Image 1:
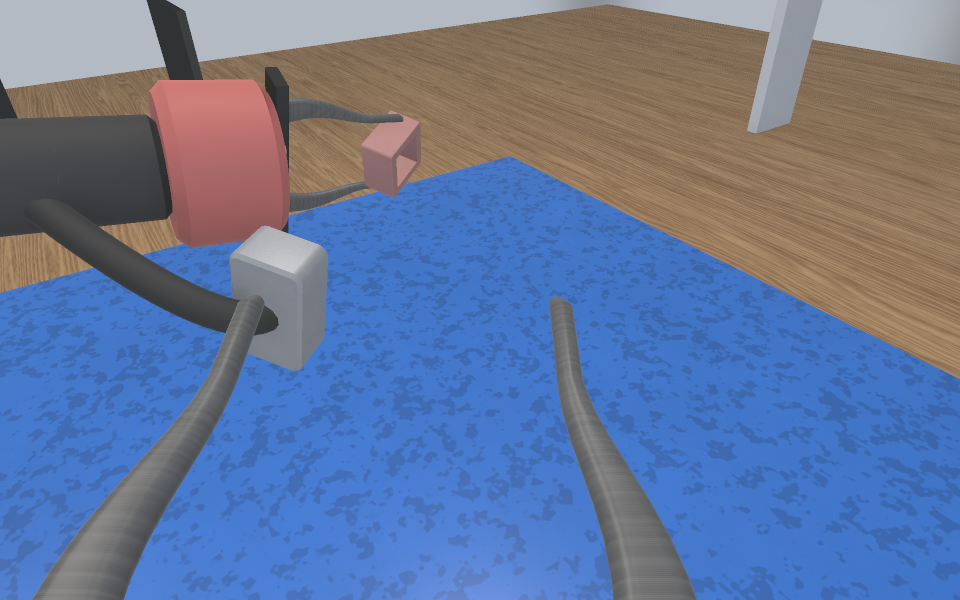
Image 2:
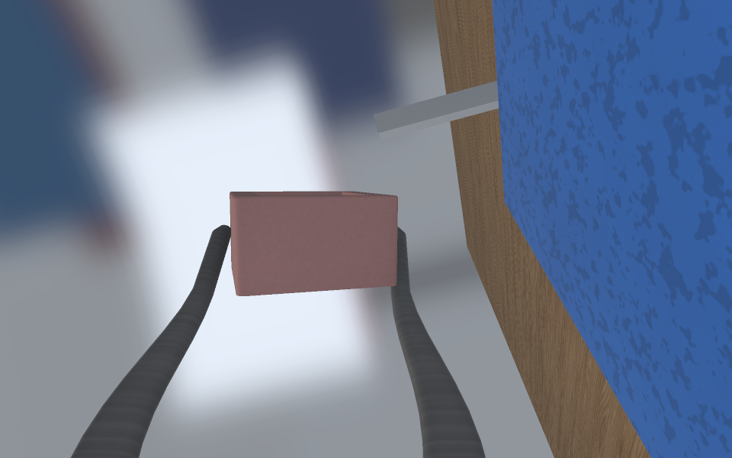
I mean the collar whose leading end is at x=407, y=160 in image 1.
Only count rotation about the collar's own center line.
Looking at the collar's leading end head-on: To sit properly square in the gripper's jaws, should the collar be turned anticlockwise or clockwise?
clockwise
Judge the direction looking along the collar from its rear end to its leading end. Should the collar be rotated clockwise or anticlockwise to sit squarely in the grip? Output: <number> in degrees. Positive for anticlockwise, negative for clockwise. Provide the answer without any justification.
18
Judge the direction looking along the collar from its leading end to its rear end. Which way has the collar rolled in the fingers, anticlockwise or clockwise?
anticlockwise
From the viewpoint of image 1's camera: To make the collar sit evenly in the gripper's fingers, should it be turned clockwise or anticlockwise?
clockwise
